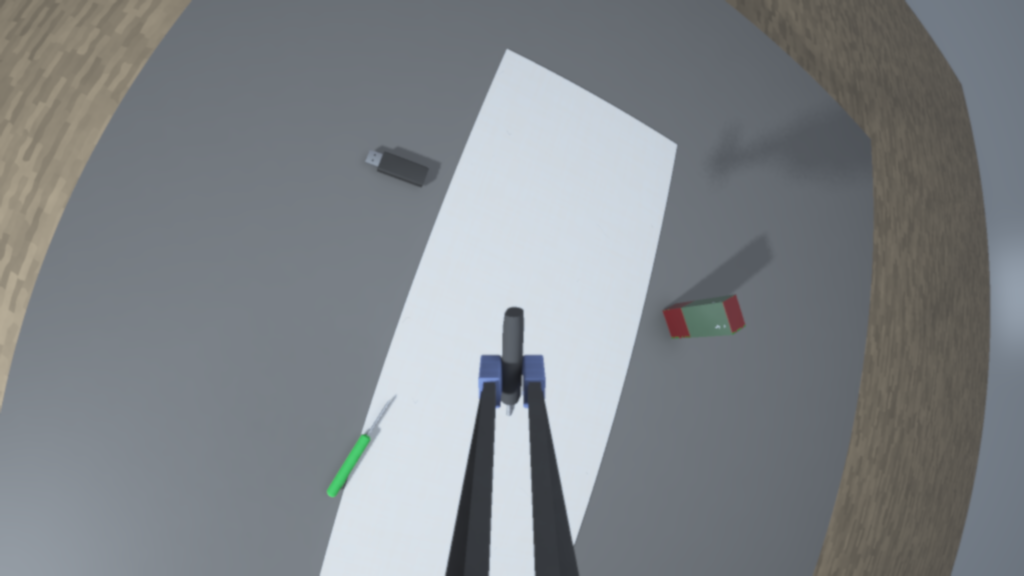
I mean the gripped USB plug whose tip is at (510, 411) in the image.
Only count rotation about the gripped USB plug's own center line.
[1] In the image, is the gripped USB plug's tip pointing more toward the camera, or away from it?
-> Away
